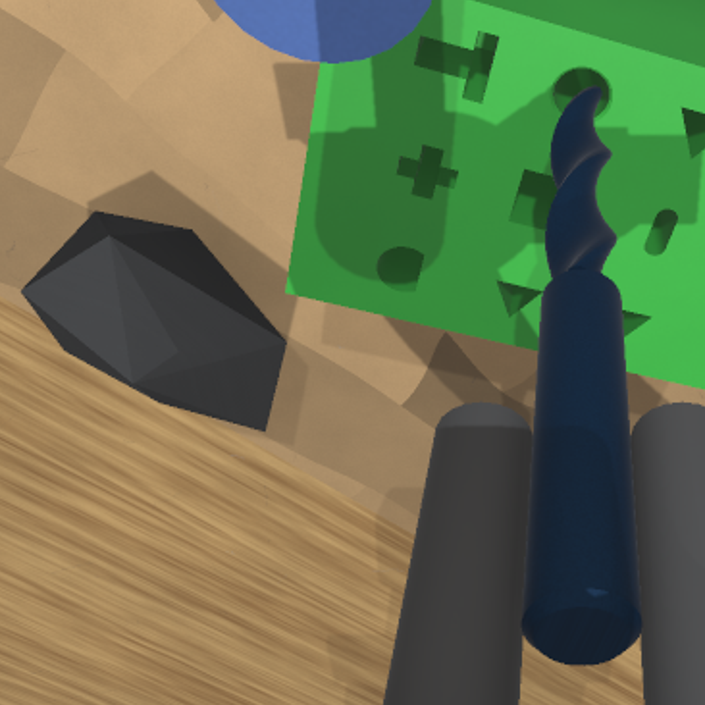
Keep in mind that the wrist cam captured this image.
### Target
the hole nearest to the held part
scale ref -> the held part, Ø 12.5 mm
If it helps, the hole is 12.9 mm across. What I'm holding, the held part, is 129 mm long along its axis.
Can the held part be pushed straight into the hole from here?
Yes. It's lined up and straight, so push it straight in.
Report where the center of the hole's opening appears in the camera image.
x=581, y=96
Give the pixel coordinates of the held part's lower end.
x=581, y=106
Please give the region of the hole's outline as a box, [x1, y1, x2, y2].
[553, 69, 609, 121]
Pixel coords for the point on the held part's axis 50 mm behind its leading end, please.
x=581, y=226
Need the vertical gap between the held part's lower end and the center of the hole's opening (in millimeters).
5.7 mm
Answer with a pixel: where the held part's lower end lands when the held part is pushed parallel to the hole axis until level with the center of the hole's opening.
x=581, y=96
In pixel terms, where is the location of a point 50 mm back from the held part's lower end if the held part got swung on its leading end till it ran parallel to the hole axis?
x=581, y=226
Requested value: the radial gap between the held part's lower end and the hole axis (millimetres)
0.1 mm
